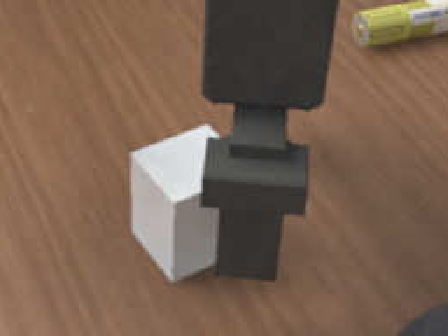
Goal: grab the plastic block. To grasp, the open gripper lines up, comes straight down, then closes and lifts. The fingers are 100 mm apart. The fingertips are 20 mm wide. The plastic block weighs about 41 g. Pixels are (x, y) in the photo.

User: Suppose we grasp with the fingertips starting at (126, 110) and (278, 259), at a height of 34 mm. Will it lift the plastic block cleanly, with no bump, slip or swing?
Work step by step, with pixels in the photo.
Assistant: Way in: clear.
The fingers overlap it by 8 mm from their tips.
Width at the pads: 31 mm
Once gripped, the pads press on it head-on.
Weight: about 41 g
Center of mass: (189, 203), 1 mm horizontally from the middle of where it's gripped
The pads can hold that.
Answer: Yes
